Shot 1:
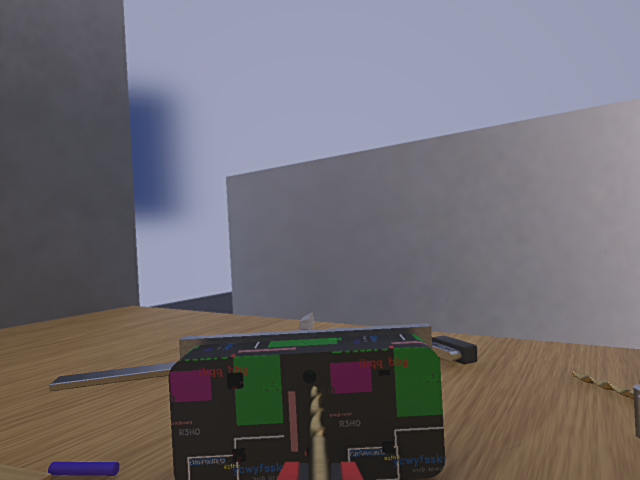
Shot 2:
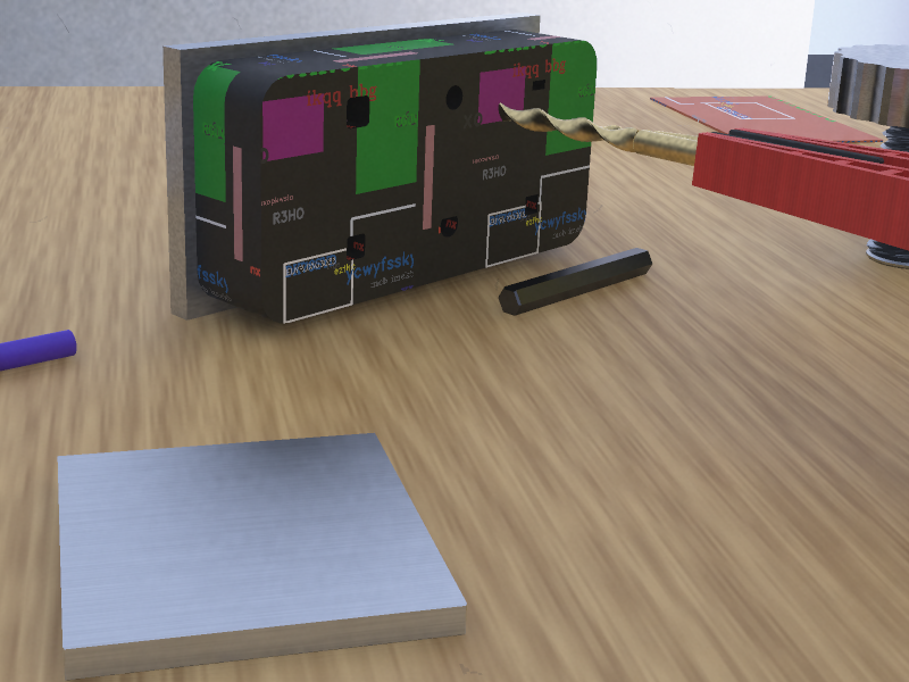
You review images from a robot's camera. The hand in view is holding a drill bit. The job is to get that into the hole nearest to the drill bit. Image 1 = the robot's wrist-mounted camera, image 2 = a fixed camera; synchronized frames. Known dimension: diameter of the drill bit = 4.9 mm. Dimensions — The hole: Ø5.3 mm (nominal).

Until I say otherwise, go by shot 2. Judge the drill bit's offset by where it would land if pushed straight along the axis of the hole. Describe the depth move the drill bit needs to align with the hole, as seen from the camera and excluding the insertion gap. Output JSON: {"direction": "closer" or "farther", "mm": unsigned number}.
{"direction": "closer", "mm": 3.2}
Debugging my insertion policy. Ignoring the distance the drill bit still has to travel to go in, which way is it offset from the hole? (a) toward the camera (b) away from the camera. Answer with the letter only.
b
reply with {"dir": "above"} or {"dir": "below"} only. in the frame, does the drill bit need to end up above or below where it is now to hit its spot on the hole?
{"dir": "above"}
